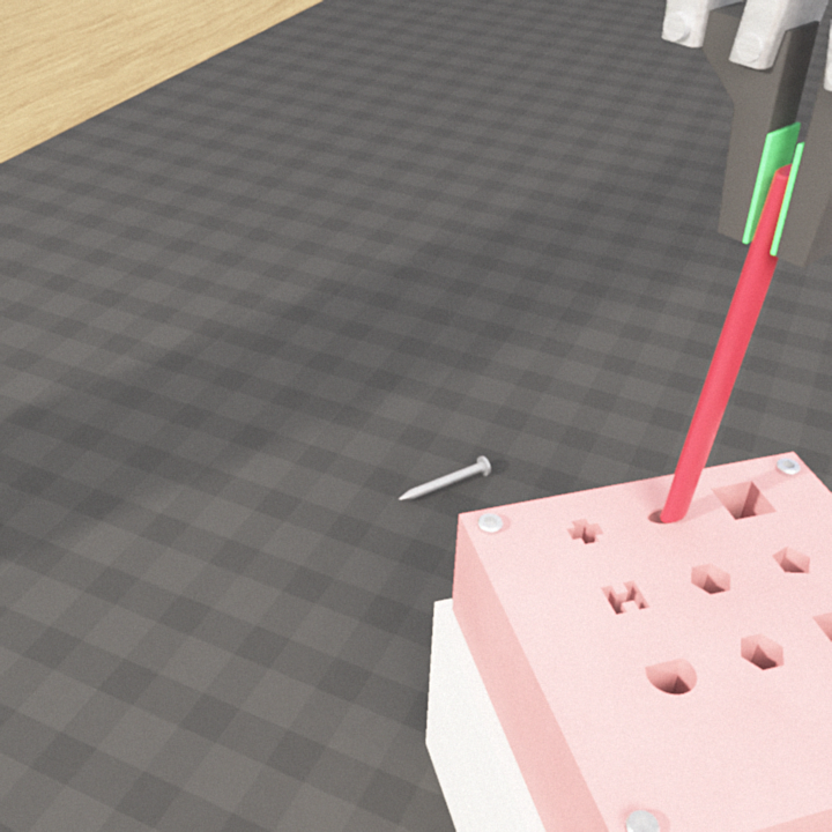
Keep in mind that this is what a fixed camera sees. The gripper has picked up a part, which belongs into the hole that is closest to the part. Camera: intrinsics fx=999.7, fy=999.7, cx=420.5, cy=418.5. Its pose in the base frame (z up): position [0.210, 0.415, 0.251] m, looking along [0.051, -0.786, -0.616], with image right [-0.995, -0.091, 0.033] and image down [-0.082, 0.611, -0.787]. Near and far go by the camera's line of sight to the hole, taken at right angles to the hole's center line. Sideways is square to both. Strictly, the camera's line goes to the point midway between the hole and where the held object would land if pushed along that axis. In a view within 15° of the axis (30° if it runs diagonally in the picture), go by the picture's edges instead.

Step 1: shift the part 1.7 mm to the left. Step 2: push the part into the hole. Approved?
No. Tilt the part's tail end 3° to the left, pivoting on its bottom. Roll it 24° clockwise, as seen from its tail end. Then make that move, and guide it straight in.
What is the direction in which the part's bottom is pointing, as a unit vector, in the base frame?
[0.05, -0.03, -1.00]
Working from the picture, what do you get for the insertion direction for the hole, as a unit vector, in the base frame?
[0.00, 0.00, -1.00]
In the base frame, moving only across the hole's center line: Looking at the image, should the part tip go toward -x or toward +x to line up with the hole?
+x
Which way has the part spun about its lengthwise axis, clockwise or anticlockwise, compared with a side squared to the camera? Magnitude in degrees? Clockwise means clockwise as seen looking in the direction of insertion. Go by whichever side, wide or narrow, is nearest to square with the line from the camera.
Clockwise, 25°
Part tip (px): (674, 514)
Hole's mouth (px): (666, 515)
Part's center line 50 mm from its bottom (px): (735, 336)
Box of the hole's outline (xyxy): [648, 507, 683, 522]
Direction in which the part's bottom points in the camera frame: [-0.08, 0.77, 0.64]
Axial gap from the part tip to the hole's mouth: 1.1 mm
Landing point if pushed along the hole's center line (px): (673, 518)
